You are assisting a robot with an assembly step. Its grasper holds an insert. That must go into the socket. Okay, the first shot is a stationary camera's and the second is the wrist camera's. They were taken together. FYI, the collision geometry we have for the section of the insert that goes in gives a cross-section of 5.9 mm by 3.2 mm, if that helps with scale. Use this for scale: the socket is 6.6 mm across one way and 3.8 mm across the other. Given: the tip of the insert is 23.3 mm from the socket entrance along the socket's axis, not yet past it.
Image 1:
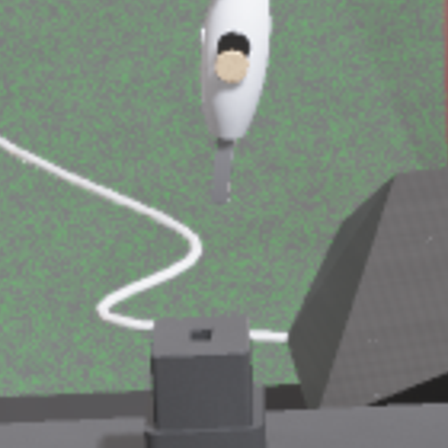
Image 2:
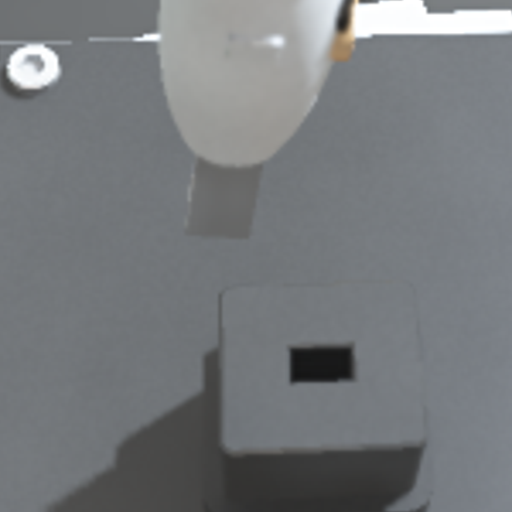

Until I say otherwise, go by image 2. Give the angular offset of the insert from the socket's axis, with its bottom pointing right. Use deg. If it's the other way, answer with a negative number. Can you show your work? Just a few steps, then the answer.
Bottom at (218, 223)
20 mm back along its center line: (239, 89)
If it were straight, that would be at (215, 118)
The difference has a component of 22.8 px right
At about 11.78 px/mm, that's 22.8 / 11.78 = 1.9 mm
Its tail end leans asin(1.9 / 20) = 5° that way, so its bottom points left
Answer: -5

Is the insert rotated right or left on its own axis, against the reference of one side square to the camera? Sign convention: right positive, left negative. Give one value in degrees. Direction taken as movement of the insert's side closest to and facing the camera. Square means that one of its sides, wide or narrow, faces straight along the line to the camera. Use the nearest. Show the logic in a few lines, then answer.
Across its bottom, its midline runs from (186, 221) to (249, 226)
Square to the camera, that would run from (186, 219) to (249, 228)
So it's rolled about 5° right
Answer: 5

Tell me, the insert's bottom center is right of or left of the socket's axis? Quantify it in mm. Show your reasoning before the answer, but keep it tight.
Bottom at (218, 223), socket at (321, 363)
Gap along the axis ≈ 23.3 mm
Pushed straight in, it lands at (220, 323)
Its miss has a component of 102.1 px left
Scale that way ≈ 9.6 px/mm
Offset = 102.1 / 9.6 = 10.6 mm
Answer: Left, 10.6 mm

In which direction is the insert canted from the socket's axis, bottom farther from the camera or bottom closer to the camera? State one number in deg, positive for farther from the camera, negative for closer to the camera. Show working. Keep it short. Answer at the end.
If it were straight, the insert would be seen about 26° from end-on
It's seen about 35° from end-on
Its tail end leans 35 - 26 = 9° farther from the camera, so its bottom points closer to the camera
Answer: -9

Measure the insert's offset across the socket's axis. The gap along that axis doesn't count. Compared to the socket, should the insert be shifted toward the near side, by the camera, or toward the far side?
Toward the near side, 4.2 mm.

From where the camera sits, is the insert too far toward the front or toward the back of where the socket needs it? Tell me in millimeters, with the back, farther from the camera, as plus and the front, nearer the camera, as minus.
+4.2 mm
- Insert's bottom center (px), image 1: (219, 198)
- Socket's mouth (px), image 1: (200, 334)
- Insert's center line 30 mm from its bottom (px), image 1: (235, 48)
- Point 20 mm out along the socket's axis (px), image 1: (194, 233)
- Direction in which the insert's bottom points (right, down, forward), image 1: [-0.08, 0.87, 0.49]
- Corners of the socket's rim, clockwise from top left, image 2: (289, 347), (352, 344), (354, 379), (290, 382)
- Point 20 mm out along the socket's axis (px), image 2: (329, 282)
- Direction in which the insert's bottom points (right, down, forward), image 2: [-0.17, 0.68, 0.71]
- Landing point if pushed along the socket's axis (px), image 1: (226, 315)

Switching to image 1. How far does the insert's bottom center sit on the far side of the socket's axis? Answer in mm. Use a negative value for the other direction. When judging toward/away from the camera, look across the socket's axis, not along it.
10.2
